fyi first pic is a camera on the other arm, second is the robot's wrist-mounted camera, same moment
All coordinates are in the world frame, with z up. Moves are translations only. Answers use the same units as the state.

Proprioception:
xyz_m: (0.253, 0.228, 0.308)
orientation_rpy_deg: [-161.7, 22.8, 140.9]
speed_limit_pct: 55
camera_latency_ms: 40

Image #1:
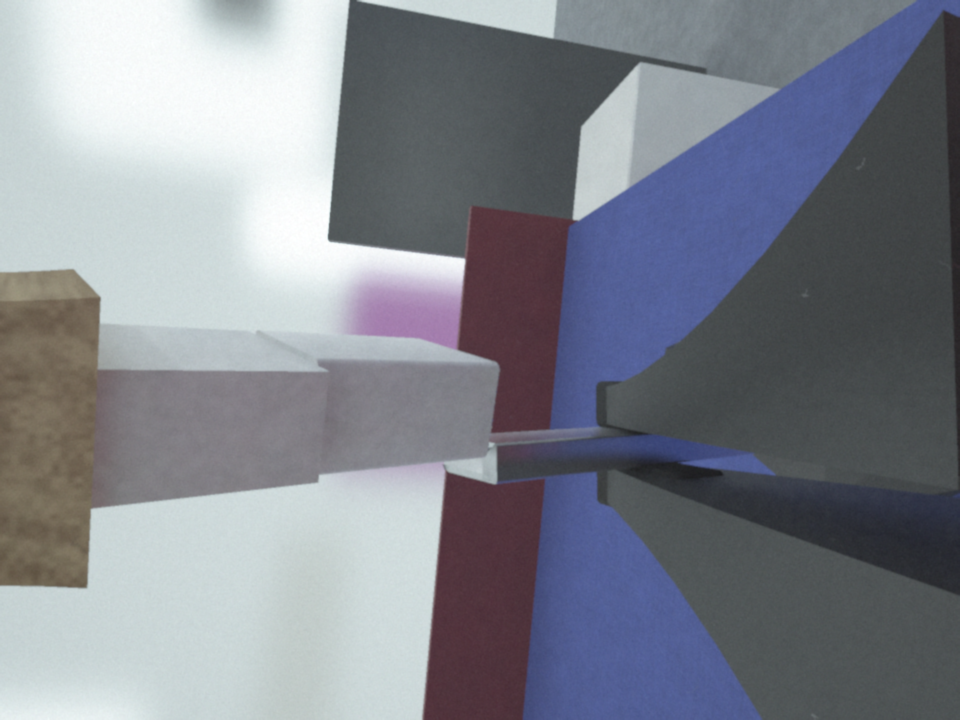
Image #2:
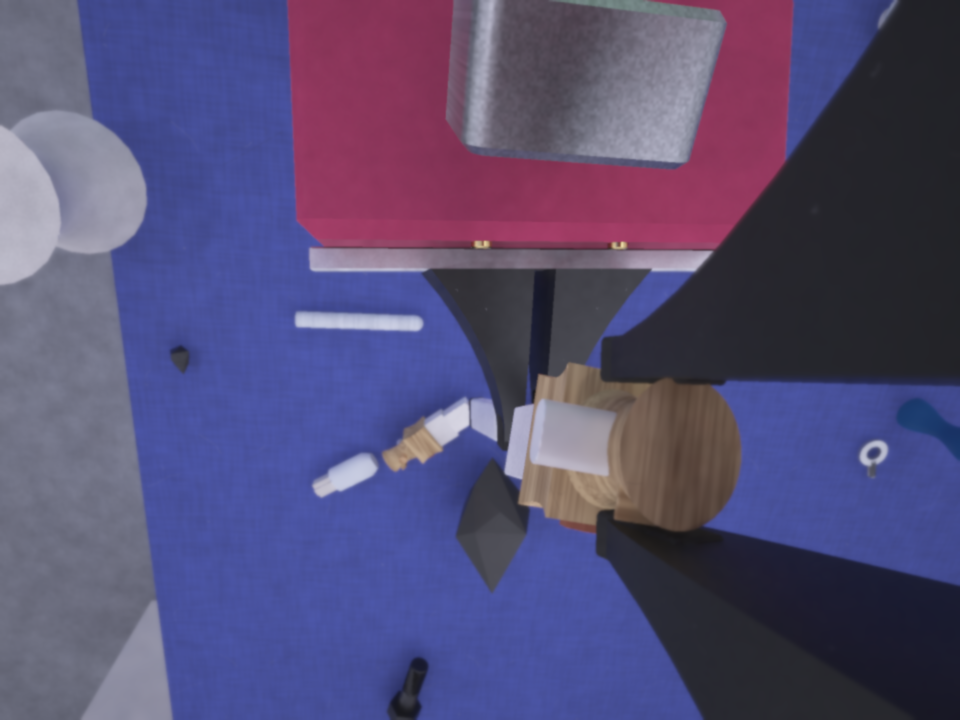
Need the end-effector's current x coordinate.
0.253 m

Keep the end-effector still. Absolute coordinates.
(0.253, 0.228, 0.308)
